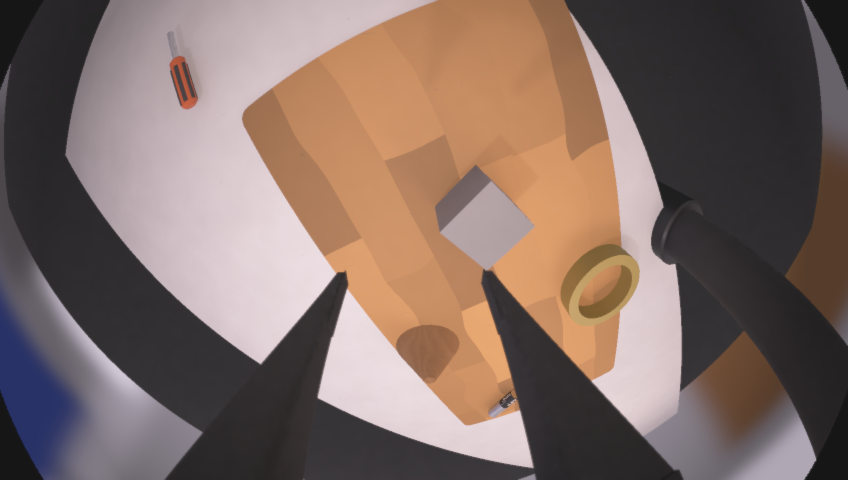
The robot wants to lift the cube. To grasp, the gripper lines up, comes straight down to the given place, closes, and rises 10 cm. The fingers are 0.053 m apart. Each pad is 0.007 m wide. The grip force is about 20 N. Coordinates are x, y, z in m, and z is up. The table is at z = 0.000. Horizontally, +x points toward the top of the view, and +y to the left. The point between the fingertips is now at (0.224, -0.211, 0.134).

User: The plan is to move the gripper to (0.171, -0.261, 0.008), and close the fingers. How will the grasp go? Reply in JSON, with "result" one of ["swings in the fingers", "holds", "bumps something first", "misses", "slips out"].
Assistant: {"result": "slips out"}

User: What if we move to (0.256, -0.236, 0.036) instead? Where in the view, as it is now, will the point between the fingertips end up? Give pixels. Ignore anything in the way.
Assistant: (450, 149)

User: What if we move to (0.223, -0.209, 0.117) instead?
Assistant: (411, 256)

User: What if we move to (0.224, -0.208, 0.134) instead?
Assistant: (406, 277)

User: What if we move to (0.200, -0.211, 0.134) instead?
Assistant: (415, 321)
